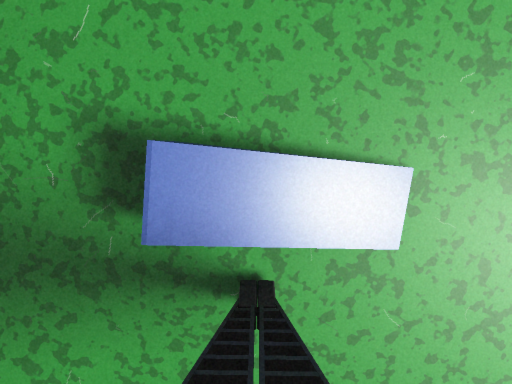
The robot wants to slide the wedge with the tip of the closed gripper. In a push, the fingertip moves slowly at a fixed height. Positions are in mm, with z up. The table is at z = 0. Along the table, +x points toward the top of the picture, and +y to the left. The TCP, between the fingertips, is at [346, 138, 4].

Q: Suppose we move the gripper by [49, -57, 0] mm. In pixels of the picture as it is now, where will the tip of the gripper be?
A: [374, 196]

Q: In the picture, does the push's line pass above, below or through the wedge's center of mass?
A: Below it

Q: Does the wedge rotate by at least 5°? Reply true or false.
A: true

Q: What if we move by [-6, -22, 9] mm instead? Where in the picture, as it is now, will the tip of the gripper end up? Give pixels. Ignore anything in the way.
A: [301, 311]
